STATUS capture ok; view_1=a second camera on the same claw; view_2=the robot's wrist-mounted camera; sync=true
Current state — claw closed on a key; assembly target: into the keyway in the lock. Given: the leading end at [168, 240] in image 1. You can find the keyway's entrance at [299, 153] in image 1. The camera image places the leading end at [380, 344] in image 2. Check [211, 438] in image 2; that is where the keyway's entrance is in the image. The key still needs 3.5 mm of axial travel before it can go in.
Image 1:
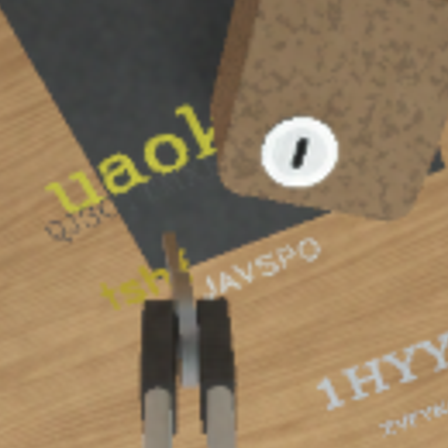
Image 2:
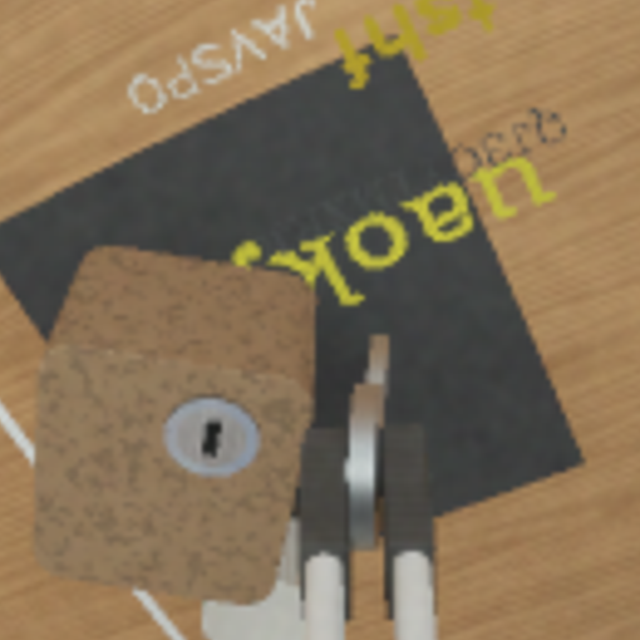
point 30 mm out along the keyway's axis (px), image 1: [319, 208]
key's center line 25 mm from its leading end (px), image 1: [178, 295]
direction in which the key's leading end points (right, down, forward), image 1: [-0.10, -0.60, 0.79]
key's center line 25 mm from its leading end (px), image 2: [372, 420]
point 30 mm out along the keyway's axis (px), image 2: [196, 536]
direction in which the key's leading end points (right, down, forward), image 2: [0.08, -0.58, 0.81]
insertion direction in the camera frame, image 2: [-0.01, -0.60, 0.80]
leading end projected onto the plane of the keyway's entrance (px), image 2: [380, 335]
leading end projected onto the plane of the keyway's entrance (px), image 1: [168, 233]

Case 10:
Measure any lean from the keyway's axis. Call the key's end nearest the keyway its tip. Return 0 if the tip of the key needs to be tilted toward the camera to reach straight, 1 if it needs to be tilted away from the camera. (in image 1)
1

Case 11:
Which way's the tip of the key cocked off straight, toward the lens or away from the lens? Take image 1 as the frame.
Toward

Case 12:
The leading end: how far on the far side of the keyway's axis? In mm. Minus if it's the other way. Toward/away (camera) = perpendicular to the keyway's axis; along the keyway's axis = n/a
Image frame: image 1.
+17.9

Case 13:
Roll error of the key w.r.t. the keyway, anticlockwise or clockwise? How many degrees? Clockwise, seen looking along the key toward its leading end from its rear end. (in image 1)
Hard to tell from this view: probably between 5° clockwise and 23° anticlockwise. I'd look again from closer, or from another side.

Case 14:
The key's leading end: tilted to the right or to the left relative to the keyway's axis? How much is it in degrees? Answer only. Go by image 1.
5° left

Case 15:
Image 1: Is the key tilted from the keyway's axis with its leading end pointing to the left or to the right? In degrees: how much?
5° left

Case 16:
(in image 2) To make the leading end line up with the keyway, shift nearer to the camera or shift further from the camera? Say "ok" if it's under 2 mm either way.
further

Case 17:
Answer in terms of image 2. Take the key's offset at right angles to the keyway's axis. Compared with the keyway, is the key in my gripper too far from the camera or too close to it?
It's too close to the camera.

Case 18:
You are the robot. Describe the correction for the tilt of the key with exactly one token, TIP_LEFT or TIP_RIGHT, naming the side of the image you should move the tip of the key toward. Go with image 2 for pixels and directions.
TIP_LEFT
